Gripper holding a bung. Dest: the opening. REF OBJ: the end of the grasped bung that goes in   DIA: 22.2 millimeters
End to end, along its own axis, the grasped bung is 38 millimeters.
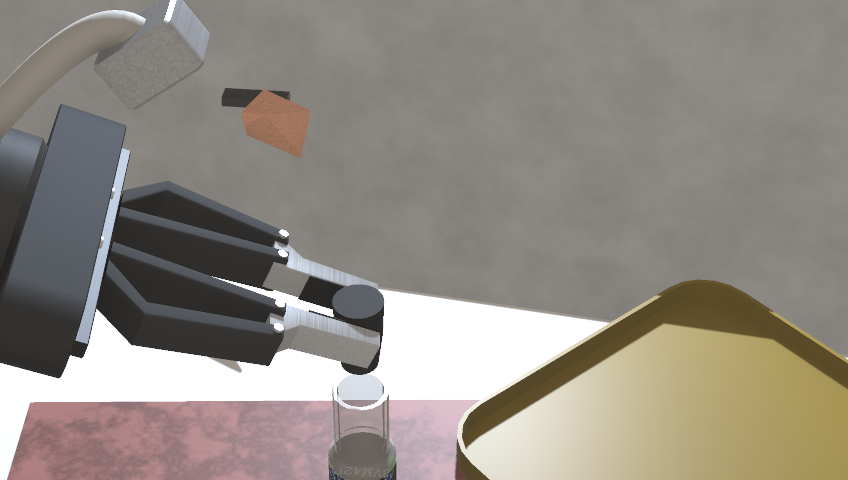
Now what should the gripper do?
It's lined up and straight, so guide it straight in.
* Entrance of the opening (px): (360, 389)
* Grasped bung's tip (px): (359, 361)
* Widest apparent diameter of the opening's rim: 47 px
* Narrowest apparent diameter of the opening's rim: 34 px
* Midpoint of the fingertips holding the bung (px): (372, 325)
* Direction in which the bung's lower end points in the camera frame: [-0.01, 0.78, 0.62]
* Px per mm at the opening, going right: 2.1
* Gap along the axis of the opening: 18.5 mm
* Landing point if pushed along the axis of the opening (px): (360, 389)
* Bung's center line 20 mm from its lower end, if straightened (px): (358, 330)
